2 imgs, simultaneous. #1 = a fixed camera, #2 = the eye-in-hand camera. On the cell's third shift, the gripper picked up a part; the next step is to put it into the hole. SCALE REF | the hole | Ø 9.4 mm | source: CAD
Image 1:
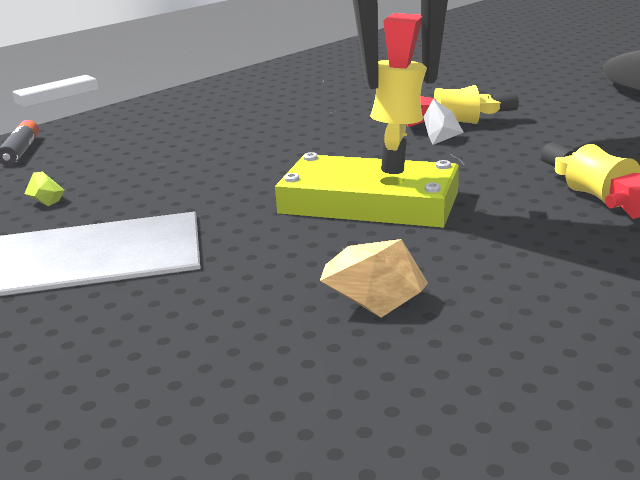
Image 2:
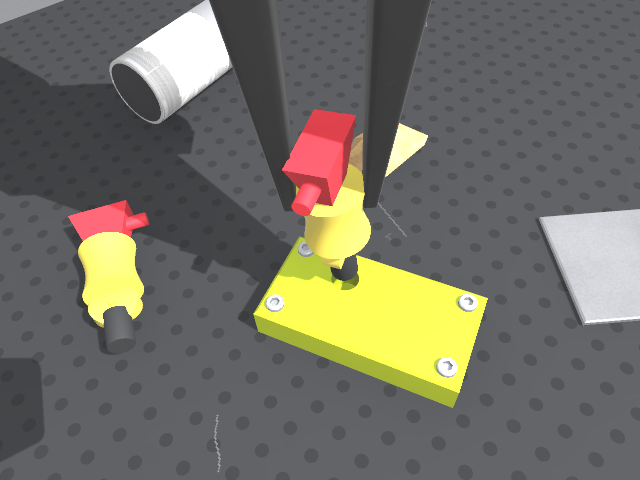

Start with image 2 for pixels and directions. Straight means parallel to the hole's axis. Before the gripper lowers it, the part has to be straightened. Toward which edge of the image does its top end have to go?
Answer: Right

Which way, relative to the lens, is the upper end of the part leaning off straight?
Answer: Toward the lens
